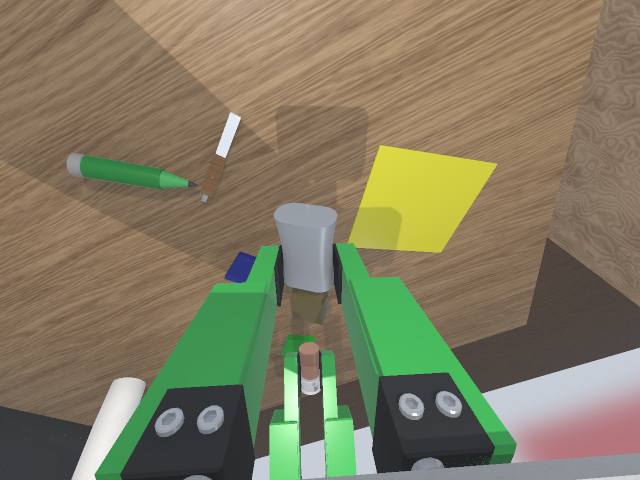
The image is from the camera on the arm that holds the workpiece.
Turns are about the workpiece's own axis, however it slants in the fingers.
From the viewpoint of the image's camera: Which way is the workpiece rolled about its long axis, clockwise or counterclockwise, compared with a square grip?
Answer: Clockwise
